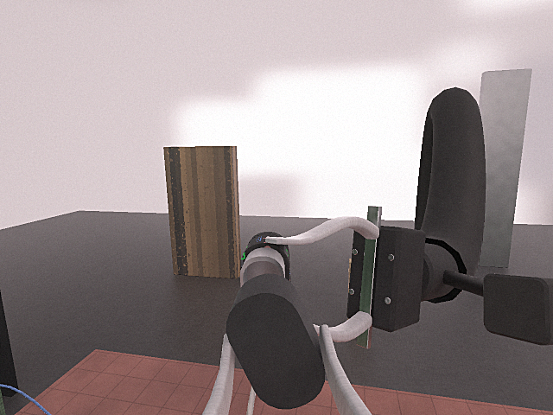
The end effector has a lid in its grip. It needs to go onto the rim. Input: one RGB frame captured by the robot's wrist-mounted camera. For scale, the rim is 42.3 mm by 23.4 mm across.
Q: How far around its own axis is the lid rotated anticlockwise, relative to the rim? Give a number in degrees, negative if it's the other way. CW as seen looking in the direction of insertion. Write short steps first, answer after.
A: Across its leading end, its midline runs from (248, 336) to (306, 311)
Matched to the rim, that would run from (245, 325) to (309, 322)
So it's rolled about 22° anticlockwise
Answer: 22
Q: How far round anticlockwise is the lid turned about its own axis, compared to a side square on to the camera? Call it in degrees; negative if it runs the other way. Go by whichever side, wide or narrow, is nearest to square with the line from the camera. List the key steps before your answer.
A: Across its leading end, its midline runs from (248, 336) to (306, 311)
Square to the camera, that would run from (245, 321) to (309, 326)
So it's rolled about 29° anticlockwise
Answer: 29
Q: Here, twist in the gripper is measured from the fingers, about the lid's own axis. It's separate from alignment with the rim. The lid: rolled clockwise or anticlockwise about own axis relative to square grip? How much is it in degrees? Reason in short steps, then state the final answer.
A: Across its leading end, its midline runs from (248, 336) to (306, 311)
Square in the fingers, that would run from (245, 325) to (309, 322)
So it's rolled about 21° anticlockwise
Answer: Anticlockwise, 21°
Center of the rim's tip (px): (263, 295)
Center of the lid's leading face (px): (277, 323)
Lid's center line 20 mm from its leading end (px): (276, 348)
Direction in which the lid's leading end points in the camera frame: [0.03, -0.12, 0.99]
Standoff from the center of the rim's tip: 29.0 mm
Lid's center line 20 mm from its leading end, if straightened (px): (276, 348)
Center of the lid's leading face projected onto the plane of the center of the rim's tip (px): (279, 298)
